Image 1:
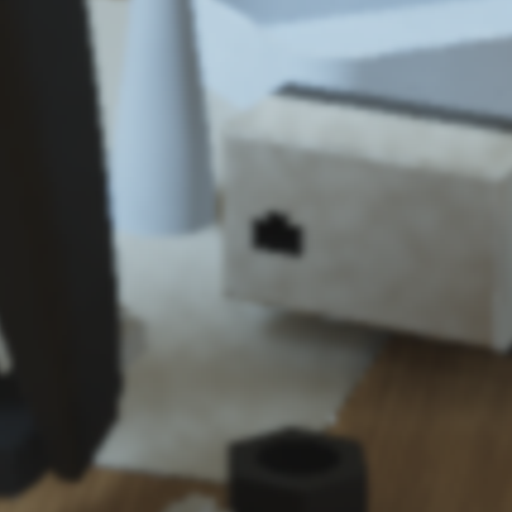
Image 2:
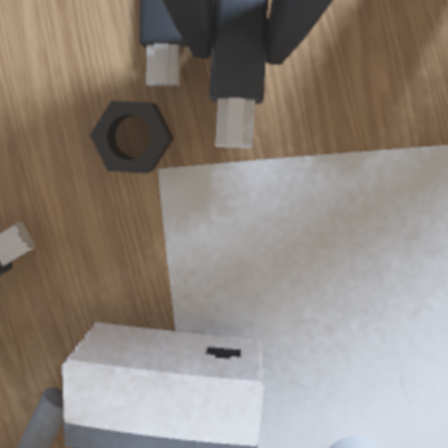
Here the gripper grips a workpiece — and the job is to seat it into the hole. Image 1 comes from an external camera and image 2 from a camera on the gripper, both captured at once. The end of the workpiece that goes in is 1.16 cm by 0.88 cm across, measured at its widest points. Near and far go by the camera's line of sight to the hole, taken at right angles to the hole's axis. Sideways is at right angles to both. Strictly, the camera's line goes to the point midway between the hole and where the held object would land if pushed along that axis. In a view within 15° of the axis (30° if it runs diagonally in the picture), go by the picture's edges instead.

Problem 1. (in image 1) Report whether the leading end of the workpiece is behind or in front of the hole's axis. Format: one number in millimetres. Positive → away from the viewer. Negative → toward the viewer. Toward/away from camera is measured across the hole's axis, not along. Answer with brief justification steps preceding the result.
Image 1: tip at (120, 328), hole at (276, 237)
Image 2: tip at (233, 146), hole at (223, 351)
Let g be the gap along the axis, d the offset away from image 1's camera, and s the offset downward in image 1
s ≈ -3.2 mm
In image 1 it looks 34.9 mm out along the axis: 0.55 g + 0.84 d = 34.9
In image 2 it looks 64.0 mm out along the axis: 0.92 g + 0.26 d + 0.31 s = 64.0
Solving: g = 72.3 mm, d = -5.8 mm
So: -5.8
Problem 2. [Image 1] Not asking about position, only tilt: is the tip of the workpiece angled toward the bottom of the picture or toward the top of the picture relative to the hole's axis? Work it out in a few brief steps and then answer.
Tip at (120, 328)
30 mm back along its center line: (46, 401)
If it were straight, that would be at (41, 383)
The difference has a component of 18.2 px toward the bottom of the picture
At about 5.39 px/mm, that's 18.2 / 5.39 = 3.4 mm
Its rear end leans asin(3.4 / 30) = 7° that way, so its tip points toward the top of the picture
So: Up
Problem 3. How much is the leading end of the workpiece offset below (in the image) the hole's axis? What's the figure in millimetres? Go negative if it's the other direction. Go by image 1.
-3.2
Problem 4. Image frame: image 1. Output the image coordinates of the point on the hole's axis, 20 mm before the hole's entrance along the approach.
(233, 267)
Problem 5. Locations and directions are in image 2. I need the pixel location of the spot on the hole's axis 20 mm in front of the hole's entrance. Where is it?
(227, 299)
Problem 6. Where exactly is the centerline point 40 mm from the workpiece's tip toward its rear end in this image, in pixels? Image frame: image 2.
(240, 26)
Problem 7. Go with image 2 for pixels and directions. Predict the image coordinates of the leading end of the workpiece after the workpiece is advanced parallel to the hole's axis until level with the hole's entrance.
(216, 358)
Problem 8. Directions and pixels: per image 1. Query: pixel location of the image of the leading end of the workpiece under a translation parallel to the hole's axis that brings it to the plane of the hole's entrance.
(285, 213)
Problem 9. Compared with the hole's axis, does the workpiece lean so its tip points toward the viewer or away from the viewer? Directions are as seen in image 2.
Toward
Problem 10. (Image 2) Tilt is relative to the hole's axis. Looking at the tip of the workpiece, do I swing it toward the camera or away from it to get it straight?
Away
